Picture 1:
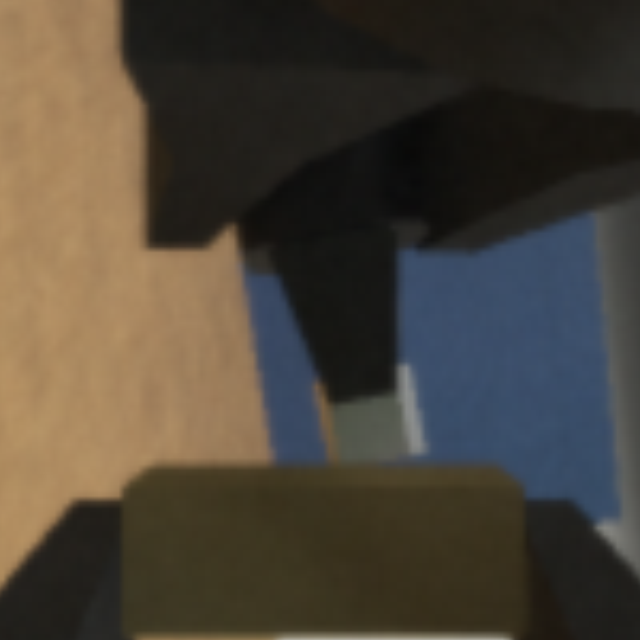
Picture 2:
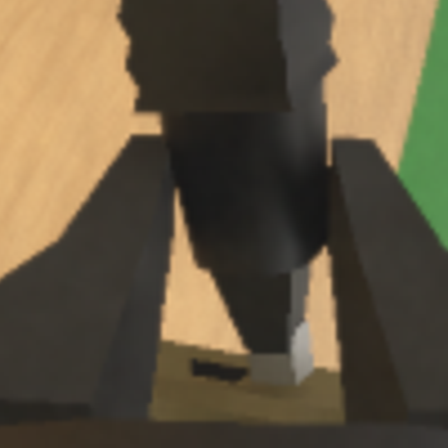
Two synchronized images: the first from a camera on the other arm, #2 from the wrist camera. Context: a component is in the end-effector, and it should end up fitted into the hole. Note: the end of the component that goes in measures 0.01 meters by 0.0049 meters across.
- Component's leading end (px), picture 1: (376, 461)
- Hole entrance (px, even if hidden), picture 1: (278, 471)
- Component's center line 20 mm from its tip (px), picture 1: (340, 270)
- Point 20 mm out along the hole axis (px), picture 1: (279, 280)
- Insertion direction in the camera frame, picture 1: [0.00, 0.99, -0.16]
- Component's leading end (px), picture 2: (279, 376)
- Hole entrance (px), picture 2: (217, 371)
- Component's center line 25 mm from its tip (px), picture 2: (259, 230)
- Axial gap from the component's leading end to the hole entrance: 1.1 mm
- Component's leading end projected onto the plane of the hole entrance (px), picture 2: (278, 382)
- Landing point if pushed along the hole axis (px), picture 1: (377, 471)

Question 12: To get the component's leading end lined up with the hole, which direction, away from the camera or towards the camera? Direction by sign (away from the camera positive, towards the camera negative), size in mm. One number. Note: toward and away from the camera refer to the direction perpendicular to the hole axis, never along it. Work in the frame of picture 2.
2.1

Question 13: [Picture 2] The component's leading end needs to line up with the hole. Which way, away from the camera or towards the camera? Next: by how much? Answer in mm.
2.1 mm away

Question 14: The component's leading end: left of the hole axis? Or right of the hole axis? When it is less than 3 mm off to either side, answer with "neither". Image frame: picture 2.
Right

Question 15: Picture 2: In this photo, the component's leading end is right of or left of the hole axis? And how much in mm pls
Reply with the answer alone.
9.7 mm right

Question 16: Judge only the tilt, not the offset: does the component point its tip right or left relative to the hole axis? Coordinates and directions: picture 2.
Right

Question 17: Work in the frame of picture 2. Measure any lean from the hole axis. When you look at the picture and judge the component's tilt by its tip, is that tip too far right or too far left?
The tip is too far right.

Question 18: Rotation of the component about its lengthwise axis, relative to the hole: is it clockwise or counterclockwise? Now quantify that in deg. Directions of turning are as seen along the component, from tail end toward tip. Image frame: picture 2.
Hard to tell from this view: somewhere between 20° clockwise and 13° counterclockwise. I'd look again from closer, or from another side.
